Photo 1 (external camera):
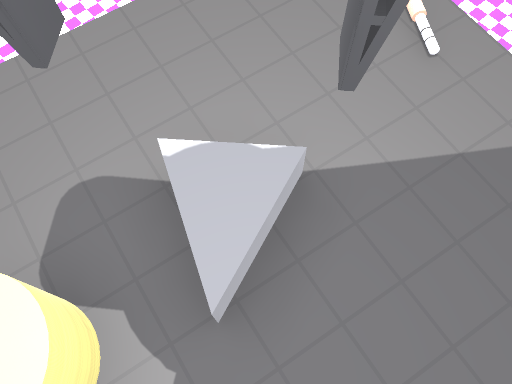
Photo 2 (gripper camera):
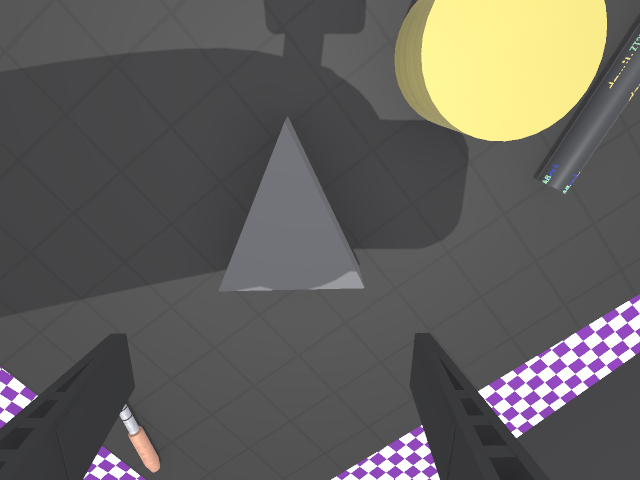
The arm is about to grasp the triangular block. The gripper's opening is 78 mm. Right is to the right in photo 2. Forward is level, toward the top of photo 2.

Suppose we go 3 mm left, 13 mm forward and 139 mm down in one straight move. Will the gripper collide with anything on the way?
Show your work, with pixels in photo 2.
Path of the gripper's tip: [272, 360] to [286, 192]
Height above the table: 130 mm to -9 mm
After 132 mm, a finger hits the table at [357, 182].
Answer: Yes.
